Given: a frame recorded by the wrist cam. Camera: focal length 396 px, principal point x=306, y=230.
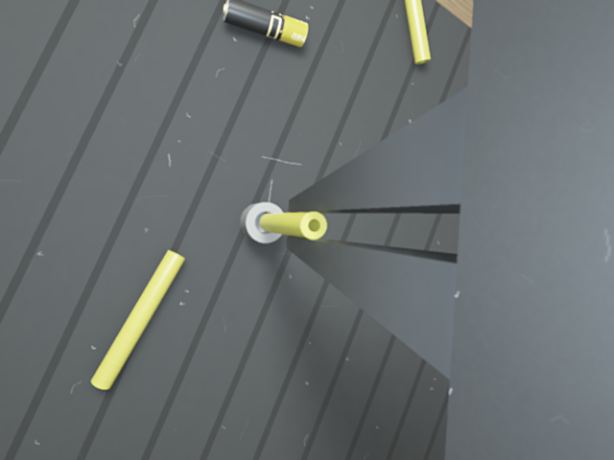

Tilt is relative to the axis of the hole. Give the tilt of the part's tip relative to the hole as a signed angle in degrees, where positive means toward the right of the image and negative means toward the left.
+3°
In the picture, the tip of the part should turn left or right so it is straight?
left
